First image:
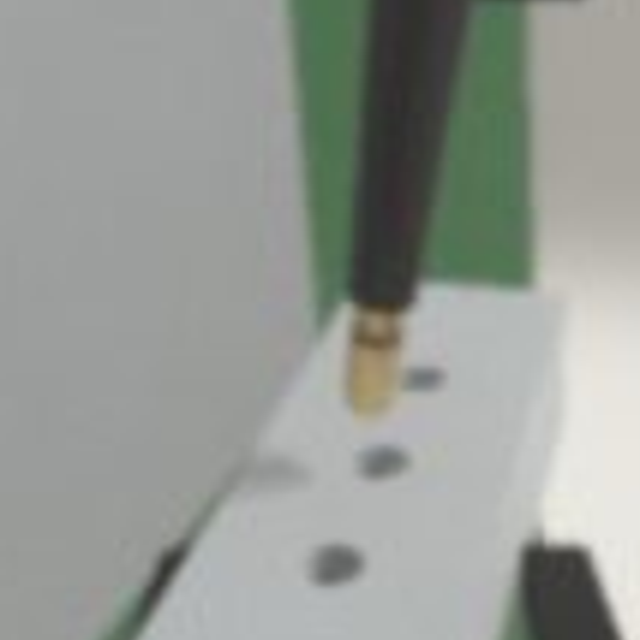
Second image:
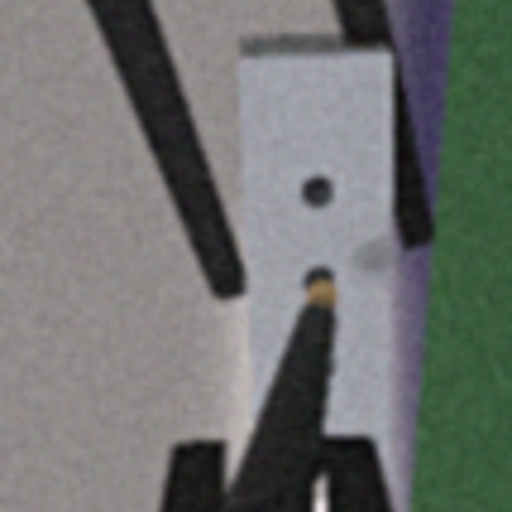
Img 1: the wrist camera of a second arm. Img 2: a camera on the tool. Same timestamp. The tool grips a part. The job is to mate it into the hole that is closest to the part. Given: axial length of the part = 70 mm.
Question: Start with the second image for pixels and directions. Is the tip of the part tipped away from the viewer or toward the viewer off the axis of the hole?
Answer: away
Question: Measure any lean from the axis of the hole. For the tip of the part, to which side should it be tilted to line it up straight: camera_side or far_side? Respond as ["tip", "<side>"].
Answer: ["tip", "camera_side"]
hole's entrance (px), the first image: [378, 461]
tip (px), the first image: [367, 406]
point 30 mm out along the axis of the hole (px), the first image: [364, 158]
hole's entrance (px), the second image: [320, 282]
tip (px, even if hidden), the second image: [324, 291]
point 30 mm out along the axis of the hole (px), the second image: [331, 365]
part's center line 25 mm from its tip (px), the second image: [307, 360]
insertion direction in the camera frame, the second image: [-0.04, -0.34, 0.94]
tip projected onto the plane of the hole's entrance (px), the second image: [322, 275]
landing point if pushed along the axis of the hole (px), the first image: [370, 468]
